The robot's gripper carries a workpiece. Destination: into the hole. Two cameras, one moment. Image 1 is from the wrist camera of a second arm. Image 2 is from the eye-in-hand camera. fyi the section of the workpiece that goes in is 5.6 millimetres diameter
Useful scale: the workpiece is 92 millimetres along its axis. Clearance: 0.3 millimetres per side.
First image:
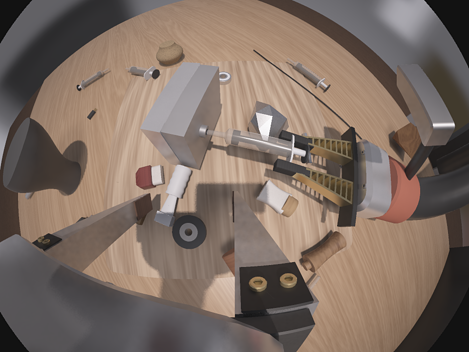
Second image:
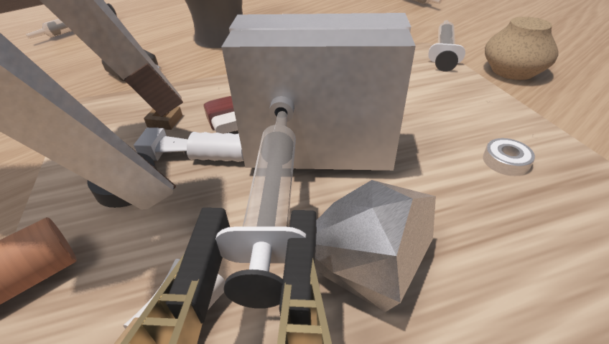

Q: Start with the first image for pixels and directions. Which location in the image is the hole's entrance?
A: (206, 131)

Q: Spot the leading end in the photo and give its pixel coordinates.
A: (207, 132)

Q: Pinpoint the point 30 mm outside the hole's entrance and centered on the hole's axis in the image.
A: (239, 139)

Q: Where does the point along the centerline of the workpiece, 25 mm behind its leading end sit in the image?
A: (234, 137)

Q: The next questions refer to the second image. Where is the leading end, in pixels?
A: (282, 115)

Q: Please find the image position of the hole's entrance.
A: (281, 112)

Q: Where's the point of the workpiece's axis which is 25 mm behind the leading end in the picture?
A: (277, 146)

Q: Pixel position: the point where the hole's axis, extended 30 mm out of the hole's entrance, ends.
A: (272, 152)

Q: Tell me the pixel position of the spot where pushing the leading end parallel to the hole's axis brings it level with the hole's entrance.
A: (282, 114)

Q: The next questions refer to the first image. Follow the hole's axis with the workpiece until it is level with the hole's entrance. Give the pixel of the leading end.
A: (207, 132)

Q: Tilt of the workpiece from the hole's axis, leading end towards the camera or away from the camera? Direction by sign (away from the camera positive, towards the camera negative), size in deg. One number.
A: 0.2

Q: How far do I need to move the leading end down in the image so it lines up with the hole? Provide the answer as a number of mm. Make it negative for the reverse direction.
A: 0

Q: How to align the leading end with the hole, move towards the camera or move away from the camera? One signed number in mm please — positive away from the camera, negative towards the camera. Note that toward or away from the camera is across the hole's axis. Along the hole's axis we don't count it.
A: -1

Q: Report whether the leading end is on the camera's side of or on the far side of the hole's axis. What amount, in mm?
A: 1 mm to the far side

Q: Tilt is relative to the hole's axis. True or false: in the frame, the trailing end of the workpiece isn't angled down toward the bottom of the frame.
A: True

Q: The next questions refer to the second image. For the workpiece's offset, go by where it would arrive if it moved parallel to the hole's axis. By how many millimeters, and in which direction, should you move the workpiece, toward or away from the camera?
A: 1 mm toward the camera
